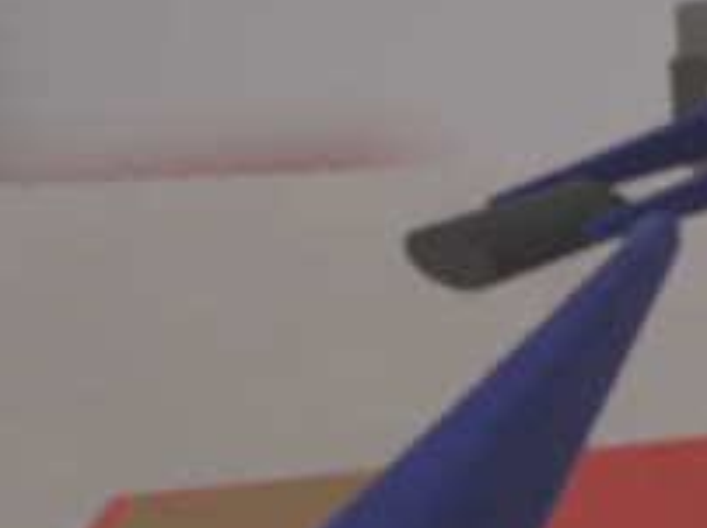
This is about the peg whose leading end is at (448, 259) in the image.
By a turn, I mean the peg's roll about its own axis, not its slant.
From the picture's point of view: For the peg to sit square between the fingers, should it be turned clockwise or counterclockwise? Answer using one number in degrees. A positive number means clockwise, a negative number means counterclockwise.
+0.8

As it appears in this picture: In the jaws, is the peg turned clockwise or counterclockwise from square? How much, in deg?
0.8 deg counterclockwise
